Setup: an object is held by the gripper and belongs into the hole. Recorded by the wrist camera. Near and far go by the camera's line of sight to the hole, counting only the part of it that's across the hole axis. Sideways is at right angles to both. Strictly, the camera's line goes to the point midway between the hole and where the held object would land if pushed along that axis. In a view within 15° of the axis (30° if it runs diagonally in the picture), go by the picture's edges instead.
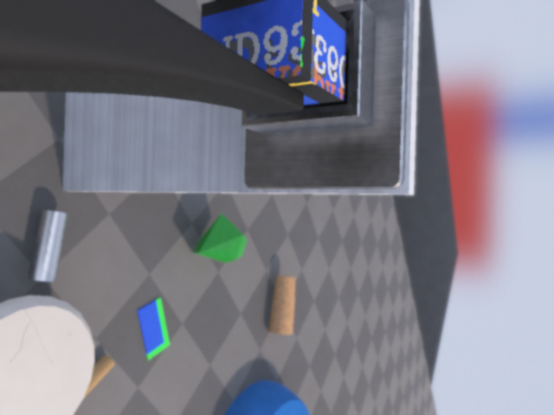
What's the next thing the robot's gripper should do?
It's lined up and straight, so guide it straight in.

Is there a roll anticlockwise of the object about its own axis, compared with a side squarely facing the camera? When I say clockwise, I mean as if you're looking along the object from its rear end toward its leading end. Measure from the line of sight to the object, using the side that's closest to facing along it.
yes
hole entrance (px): (296, 68)
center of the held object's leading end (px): (297, 67)
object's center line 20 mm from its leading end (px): (257, 43)
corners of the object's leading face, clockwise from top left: (255, 38), (346, 19), (343, 100), (253, 110)
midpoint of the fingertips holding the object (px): (283, 54)
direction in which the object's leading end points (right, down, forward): [0.51, 0.02, 0.86]
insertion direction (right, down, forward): [0.51, 0.02, 0.86]

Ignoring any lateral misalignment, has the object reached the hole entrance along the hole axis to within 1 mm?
yes
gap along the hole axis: 0.2 mm
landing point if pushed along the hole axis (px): (297, 67)
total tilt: 0 deg
